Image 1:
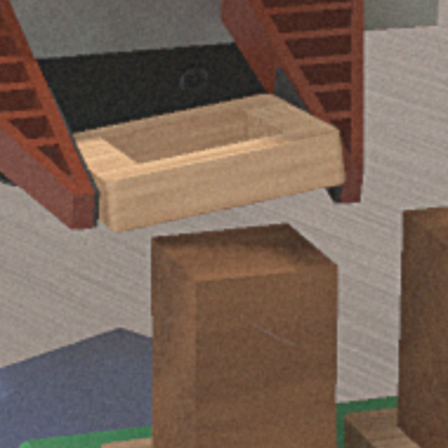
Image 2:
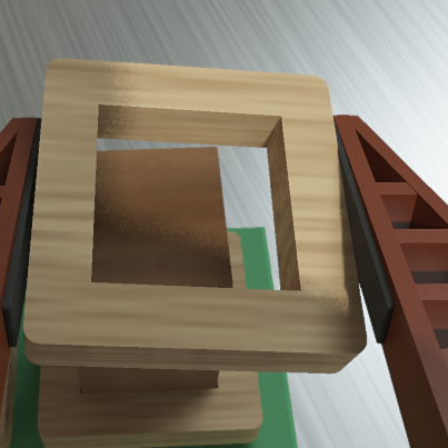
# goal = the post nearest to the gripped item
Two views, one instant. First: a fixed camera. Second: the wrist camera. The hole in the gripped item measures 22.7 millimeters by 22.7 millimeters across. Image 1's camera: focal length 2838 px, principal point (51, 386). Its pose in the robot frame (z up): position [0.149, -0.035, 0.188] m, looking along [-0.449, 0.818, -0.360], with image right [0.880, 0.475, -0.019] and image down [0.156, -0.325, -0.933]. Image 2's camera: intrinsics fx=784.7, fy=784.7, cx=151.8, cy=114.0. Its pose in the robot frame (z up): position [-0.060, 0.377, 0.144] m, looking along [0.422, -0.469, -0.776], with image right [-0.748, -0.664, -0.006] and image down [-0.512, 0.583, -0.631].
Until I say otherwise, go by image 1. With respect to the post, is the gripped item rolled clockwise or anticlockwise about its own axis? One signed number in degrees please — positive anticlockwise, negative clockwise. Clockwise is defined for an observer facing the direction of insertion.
-2

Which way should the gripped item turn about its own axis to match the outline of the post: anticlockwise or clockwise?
anticlockwise

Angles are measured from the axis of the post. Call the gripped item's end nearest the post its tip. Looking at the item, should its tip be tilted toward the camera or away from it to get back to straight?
away

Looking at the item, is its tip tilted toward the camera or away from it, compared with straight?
toward

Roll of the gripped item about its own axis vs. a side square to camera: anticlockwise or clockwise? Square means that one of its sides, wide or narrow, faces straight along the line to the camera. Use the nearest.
anticlockwise

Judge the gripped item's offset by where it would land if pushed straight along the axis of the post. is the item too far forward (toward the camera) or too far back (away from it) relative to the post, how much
too far back, 4.9 mm

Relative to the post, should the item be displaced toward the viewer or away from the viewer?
Toward the viewer

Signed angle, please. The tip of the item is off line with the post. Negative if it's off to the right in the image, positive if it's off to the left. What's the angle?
-8°

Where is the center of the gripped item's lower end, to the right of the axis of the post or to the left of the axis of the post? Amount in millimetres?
left, 6.8 mm

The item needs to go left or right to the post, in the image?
Right
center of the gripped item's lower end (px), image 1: (198, 185)
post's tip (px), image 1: (243, 251)
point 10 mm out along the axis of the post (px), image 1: (243, 187)
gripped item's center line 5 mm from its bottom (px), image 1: (193, 153)
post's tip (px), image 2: (143, 214)
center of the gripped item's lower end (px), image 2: (183, 221)
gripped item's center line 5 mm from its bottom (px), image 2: (190, 203)
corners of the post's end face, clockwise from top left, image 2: (65, 151), (217, 146), (233, 285), (60, 291)
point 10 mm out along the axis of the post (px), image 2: (142, 172)
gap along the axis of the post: 8.9 mm
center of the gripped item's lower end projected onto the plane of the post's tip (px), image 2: (182, 257)
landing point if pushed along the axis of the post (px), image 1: (198, 241)
